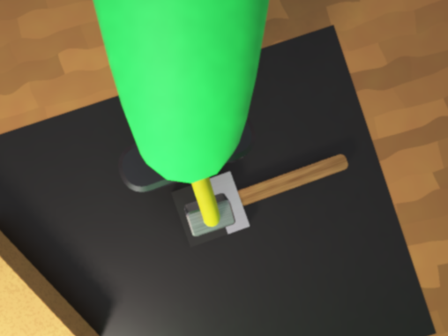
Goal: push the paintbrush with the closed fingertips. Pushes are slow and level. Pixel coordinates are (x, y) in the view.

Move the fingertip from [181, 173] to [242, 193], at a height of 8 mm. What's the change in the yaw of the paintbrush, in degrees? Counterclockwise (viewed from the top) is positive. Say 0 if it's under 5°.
0
